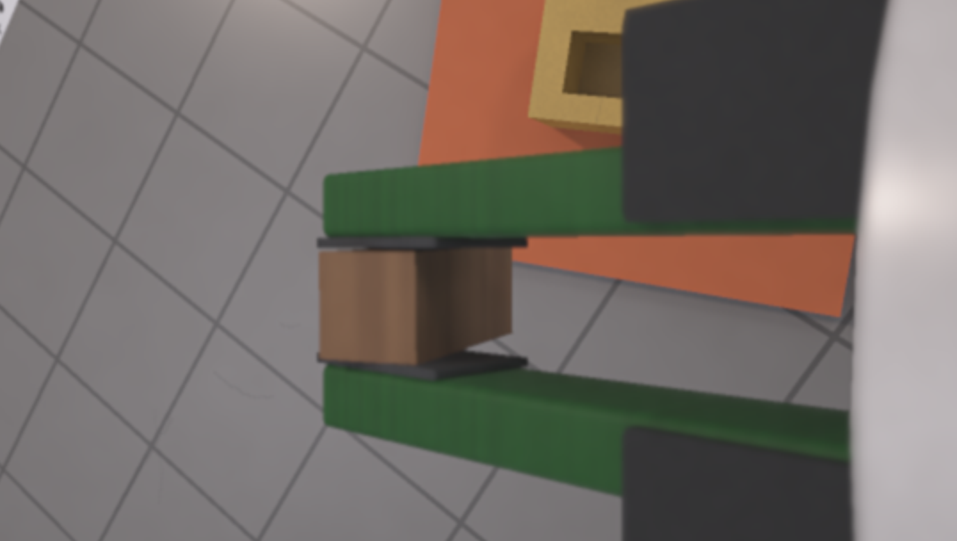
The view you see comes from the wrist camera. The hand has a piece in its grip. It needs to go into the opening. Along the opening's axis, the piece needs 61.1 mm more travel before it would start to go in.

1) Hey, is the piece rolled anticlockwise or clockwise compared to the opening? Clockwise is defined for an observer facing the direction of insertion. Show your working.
Across its tip, its midline runs from [471, 245] to [471, 331]
Matched to the opening, that would run from [477, 245] to [465, 330]
So it's rolled about 9° anticlockwise
Answer: anticlockwise
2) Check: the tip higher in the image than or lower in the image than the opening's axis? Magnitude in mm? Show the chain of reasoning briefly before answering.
Tip at [471, 288], opening at [597, 64]
Gap along the axis ≈ 61.1 mm
Pushed straight in, it lands at [573, 272]
Its miss has a component of 207.4 px toward the bottom of the picture
Scale that way ≈ 4.92 px/mm
Offset = 207.4 / 4.92 = 42.2 mm
Answer: lower, 42.2 mm
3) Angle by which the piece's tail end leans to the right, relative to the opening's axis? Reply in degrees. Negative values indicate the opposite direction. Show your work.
Tip at [471, 288]
30 mm back along its center line: [368, 306]
If it were straight, that would be at [379, 302]
The difference has a component of 10.8 px to the left
At about 8.01 px/mm, that's 10.8 / 8.01 = 1.3 mm
Its tail end leans asin(1.3 / 30) = 2° that way, so its tip points to the right
Answer: -2
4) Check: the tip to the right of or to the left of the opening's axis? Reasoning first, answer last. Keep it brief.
Tip at [471, 288], opening at [597, 64]
Gap along the axis ≈ 61.1 mm
Pushed straight in, it lands at [573, 272]
Its miss has a component of 23.9 px to the left
Scale that way ≈ 4.9 px/mm
Offset = 23.9 / 4.9 = 4.9 mm
Answer: left
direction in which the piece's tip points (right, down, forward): [0.46, -0.02, 0.89]
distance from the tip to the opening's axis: 42.4 mm
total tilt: 3°
